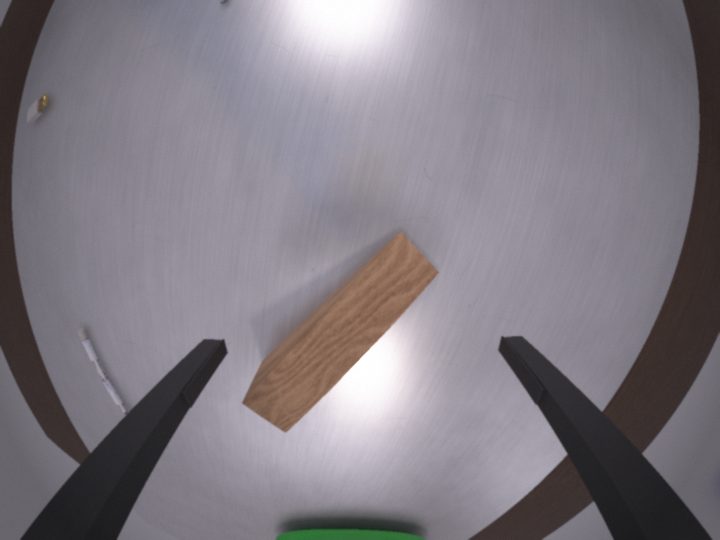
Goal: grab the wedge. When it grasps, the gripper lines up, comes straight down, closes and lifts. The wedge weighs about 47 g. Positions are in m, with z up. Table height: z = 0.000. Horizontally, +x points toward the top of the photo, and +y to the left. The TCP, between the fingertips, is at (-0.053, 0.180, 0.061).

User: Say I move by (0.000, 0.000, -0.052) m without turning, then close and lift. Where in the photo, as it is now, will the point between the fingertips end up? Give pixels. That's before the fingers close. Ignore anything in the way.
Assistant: (361, 291)

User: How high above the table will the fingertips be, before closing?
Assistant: 0.008 m

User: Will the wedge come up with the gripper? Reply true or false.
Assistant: false
